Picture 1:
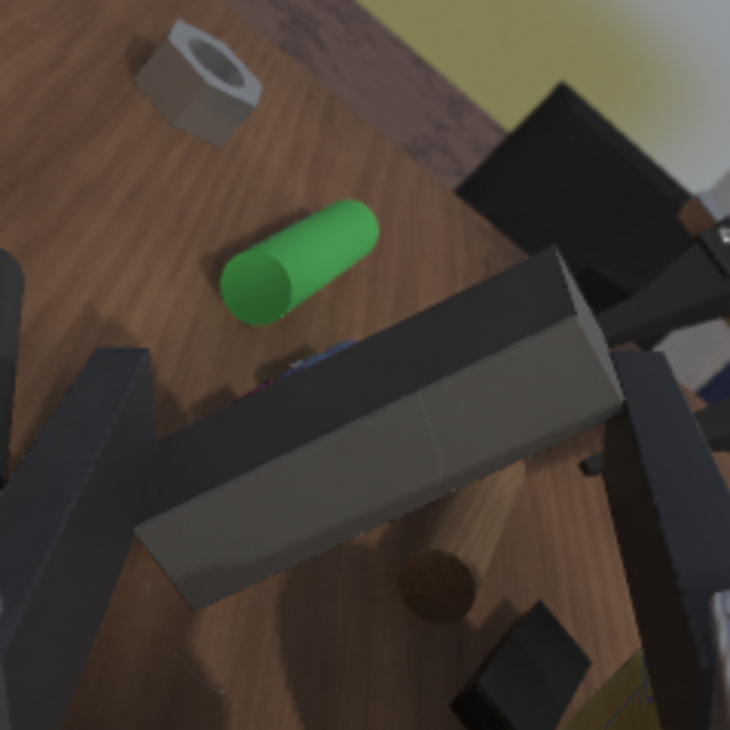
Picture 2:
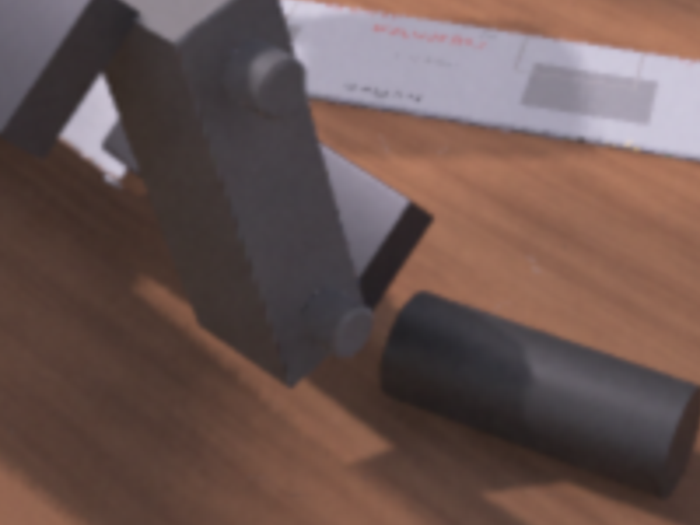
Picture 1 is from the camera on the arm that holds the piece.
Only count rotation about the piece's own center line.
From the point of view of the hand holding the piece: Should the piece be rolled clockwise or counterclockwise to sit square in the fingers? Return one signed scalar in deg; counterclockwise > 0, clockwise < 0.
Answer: -28

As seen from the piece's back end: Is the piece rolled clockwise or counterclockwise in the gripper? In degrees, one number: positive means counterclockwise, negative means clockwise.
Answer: 28

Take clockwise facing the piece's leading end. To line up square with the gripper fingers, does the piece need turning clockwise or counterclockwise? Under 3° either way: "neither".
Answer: counterclockwise

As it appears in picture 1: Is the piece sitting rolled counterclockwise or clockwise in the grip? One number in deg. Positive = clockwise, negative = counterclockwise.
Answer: -28
